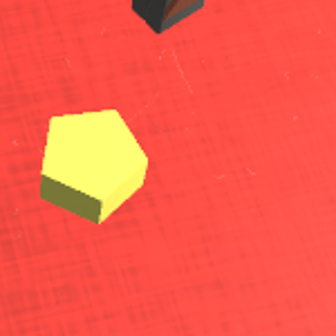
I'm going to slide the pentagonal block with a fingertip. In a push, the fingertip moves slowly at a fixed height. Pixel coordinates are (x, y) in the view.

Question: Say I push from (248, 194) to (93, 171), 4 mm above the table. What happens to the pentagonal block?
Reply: It slides along with almost no turn.
